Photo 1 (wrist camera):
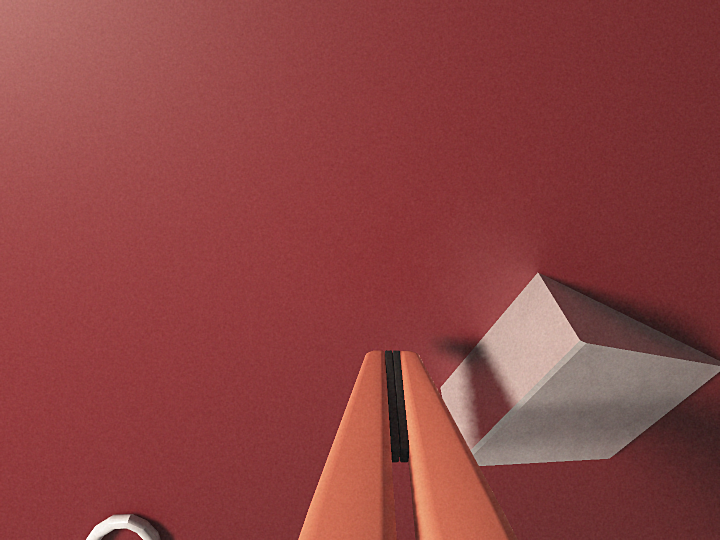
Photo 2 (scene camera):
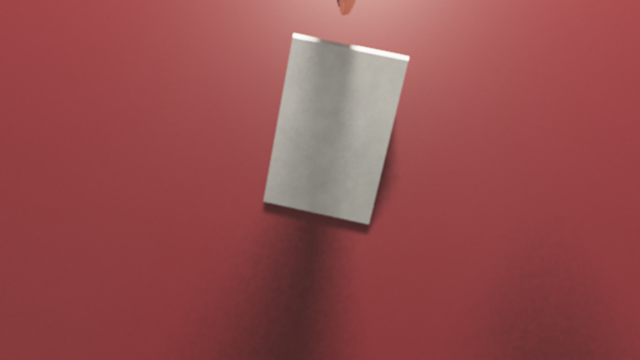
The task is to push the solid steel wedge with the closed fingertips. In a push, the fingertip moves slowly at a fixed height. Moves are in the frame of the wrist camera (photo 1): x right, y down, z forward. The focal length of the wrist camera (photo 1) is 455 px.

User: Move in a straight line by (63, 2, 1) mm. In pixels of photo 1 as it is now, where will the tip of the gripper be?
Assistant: (599, 361)

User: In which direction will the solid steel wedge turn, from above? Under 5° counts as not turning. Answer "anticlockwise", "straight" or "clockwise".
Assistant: clockwise

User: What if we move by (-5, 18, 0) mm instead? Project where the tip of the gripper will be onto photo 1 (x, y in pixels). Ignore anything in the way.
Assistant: (373, 415)

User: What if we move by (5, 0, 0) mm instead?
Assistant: (408, 355)

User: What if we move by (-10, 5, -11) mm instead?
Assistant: (358, 382)
